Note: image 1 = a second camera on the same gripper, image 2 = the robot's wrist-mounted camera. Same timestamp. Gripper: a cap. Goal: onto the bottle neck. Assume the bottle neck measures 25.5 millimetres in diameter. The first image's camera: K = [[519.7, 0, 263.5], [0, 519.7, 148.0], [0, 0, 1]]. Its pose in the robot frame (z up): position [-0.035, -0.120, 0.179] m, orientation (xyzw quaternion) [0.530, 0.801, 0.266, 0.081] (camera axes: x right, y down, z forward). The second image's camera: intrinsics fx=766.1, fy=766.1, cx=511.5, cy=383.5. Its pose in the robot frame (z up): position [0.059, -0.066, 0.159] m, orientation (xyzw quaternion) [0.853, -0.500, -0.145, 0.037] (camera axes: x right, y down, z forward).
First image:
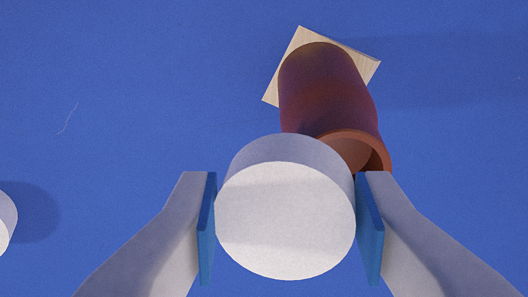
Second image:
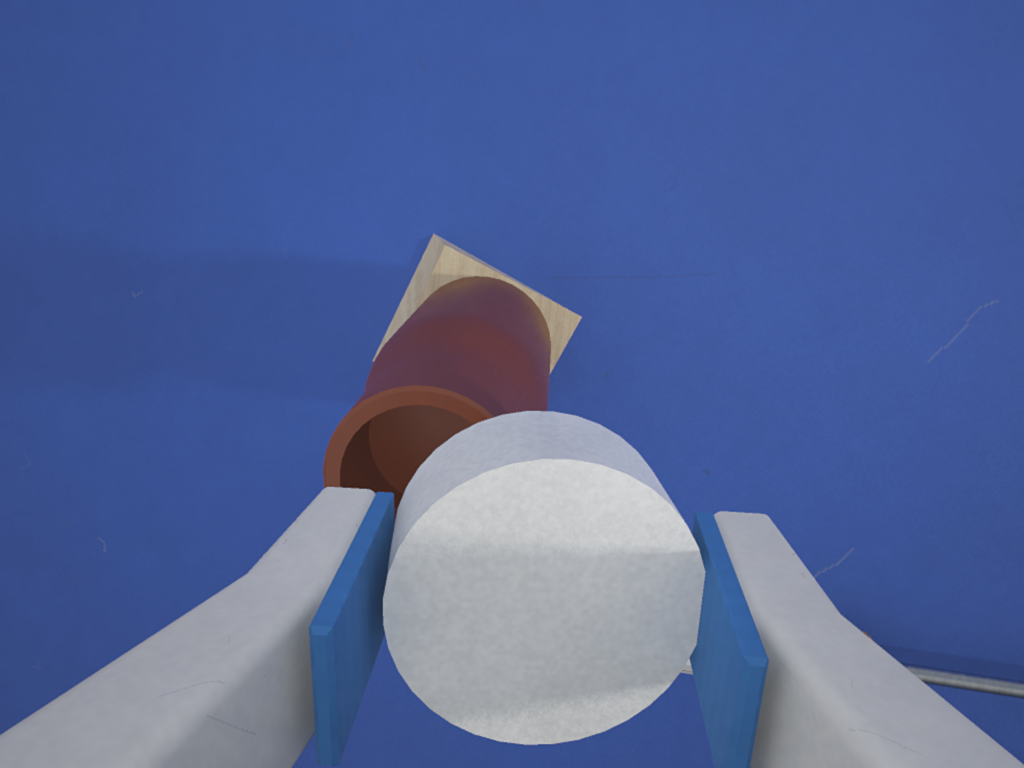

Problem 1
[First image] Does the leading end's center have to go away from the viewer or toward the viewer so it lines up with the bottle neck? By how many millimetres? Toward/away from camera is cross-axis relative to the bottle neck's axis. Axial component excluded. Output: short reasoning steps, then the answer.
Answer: The first image: leading end at [288, 190], bottle neck at [342, 174]
The second image: leading end at [532, 540], bottle neck at [422, 484]
Let g be the gap along the axis, d the offset away from the first image's camera, and s the offset to the right in the first image
s ≈ -13.8 mm
In the first image it looks 0.5 mm out along the axis: 0.52 g + 0.85 d + 0.08 s = 0.5
In the second image it looks 1.2 mm out along the axis: 0.44 g - 0.76 d + 0.47 s = 1.2
Solving: g = 10.1 mm, d = -4.3 mm
Answer: 4.3 mm away
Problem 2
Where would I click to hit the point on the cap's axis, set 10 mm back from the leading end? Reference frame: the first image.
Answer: [284, 214]
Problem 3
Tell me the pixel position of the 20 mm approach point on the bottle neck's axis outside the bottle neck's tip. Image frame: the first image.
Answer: [354, 219]
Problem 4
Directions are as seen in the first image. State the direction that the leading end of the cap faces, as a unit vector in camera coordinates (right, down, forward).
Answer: [0.14, -0.46, 0.88]
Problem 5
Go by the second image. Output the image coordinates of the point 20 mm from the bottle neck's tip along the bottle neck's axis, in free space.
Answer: [387, 566]
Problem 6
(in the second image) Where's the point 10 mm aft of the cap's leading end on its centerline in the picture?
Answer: [542, 589]
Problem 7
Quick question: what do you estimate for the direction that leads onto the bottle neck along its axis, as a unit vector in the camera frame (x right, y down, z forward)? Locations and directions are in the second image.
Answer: [0.06, -0.29, 0.96]
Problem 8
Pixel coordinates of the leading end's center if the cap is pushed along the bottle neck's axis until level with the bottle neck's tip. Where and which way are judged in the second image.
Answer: [535, 501]
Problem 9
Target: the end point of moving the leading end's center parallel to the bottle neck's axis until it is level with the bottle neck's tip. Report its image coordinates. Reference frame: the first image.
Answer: [287, 169]
